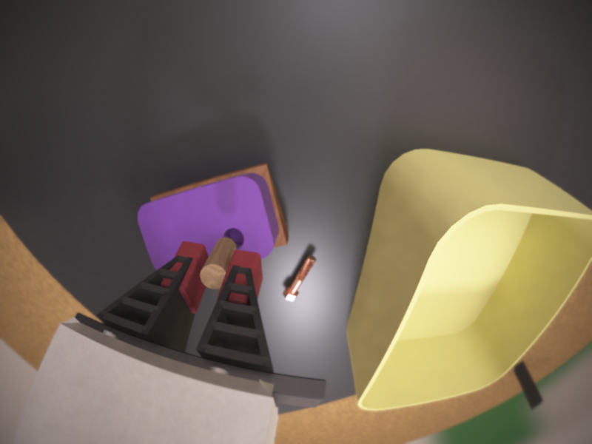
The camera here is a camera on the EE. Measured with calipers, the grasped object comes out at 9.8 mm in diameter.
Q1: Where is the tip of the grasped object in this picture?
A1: (225, 247)

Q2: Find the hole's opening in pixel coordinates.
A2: (233, 238)

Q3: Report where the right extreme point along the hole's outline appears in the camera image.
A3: (243, 238)

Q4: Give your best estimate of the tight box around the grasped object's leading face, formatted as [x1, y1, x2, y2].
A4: [215, 237, 236, 257]

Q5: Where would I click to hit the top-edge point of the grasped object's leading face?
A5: (225, 237)

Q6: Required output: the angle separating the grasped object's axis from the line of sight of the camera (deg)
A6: 21°

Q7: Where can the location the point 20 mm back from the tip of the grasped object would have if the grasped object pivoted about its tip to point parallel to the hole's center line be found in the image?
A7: (210, 263)

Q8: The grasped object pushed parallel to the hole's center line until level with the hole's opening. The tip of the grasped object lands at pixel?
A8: (231, 241)

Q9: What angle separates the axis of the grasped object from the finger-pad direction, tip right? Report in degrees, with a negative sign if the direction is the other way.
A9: -12

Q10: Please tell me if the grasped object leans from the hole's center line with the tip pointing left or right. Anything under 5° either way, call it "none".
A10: Left

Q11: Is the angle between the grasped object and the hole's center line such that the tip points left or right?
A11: Left

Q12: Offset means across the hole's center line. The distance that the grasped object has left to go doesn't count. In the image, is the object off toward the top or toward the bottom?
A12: Bottom

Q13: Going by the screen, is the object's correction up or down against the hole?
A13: The correction is up on the screen.

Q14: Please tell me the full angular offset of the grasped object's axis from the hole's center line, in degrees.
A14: 10°
